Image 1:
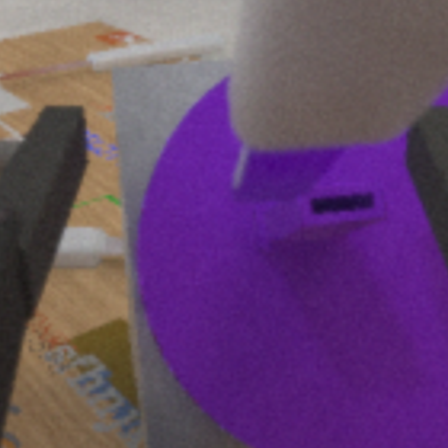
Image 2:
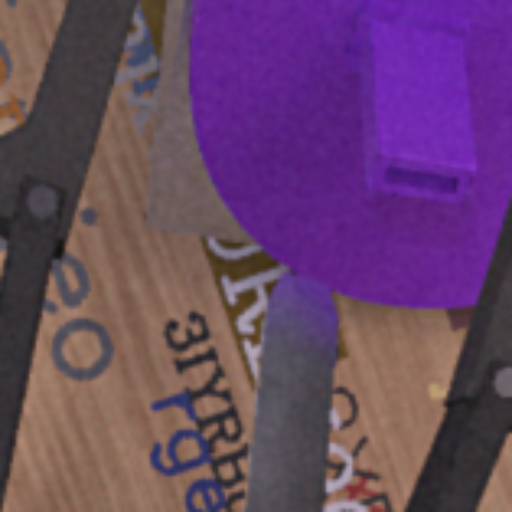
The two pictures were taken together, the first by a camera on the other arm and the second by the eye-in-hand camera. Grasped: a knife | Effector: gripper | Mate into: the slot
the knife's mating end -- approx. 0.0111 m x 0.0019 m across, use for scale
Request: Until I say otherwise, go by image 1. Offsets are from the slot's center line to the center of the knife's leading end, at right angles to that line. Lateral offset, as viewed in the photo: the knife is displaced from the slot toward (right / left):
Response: Left
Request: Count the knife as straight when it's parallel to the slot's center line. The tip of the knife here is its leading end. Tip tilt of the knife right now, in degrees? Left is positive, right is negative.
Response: -5.7°
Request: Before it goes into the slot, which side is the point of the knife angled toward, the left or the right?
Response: It's angled toward the right.
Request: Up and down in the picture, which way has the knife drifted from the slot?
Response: Down
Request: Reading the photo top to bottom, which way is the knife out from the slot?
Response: Toward the bottom
